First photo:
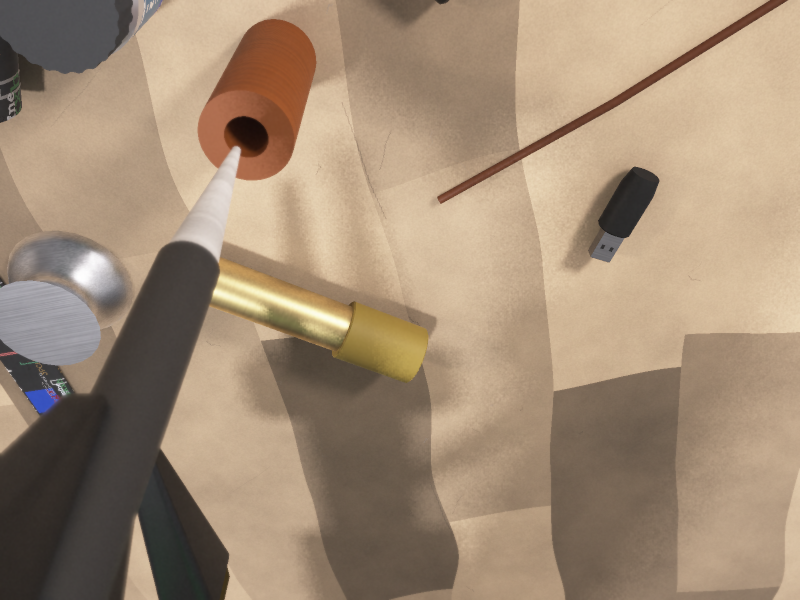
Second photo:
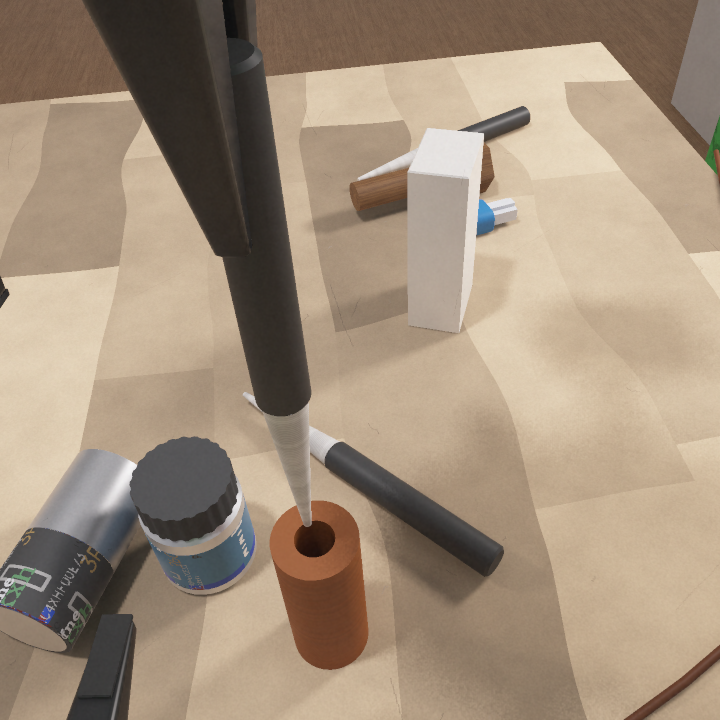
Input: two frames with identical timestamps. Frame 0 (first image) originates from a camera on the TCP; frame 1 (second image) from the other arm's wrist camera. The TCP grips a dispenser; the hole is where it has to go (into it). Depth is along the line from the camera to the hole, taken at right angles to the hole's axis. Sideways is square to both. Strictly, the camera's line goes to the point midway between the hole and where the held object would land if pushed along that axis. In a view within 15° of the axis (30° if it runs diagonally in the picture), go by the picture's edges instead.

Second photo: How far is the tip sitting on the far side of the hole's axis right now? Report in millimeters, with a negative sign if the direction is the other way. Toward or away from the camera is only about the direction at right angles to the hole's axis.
0.3
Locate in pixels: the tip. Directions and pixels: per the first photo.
[236, 150]
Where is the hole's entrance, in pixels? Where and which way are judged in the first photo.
[246, 137]
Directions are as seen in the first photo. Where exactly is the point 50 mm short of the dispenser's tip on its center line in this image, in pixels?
[190, 260]
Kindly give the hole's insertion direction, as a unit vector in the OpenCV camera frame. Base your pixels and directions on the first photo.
[0.00, -0.61, 0.79]
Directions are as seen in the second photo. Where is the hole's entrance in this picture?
[314, 538]
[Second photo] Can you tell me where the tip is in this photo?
[307, 523]
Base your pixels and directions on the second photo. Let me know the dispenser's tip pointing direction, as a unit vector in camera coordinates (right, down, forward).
[0.05, 0.70, 0.72]
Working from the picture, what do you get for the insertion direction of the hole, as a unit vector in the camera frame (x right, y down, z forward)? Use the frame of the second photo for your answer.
[0.05, 0.70, 0.72]
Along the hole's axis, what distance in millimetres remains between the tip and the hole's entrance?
7.8 mm
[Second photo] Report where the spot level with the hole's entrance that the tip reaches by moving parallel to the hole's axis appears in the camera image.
[310, 538]
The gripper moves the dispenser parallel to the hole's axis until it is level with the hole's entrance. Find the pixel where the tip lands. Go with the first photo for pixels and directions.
[241, 137]
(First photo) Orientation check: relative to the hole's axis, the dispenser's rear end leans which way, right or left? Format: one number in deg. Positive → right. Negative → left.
0
